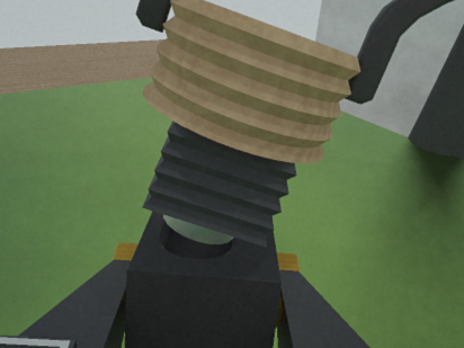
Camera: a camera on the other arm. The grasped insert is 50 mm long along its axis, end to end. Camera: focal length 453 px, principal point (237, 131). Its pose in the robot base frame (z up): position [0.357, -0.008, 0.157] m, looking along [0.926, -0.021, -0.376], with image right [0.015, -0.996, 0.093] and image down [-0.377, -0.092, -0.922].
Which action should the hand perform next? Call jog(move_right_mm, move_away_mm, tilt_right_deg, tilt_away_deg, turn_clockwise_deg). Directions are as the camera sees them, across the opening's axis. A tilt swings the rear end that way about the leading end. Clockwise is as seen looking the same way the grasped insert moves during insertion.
jog(0.1, 13.0, -15, 0, 1)
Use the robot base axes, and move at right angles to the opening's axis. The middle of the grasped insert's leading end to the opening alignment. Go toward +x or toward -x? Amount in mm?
12.9 mm +x
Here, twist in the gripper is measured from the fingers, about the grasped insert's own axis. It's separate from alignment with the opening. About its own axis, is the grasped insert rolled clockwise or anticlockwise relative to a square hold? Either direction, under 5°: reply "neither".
neither
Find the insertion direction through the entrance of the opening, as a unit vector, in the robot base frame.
[-0.13, 0.00, -0.99]
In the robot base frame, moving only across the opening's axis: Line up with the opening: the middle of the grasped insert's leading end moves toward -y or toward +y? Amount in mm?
0.6 mm +y
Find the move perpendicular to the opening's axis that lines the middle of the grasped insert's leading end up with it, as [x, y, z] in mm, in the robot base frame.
[12.9, 0.6, -1.6]
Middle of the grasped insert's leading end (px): (200, 213)
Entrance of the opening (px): (199, 228)
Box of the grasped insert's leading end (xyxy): [163, 187, 233, 244]
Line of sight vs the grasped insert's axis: 65°
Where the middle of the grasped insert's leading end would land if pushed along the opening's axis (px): (197, 251)
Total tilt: 15°
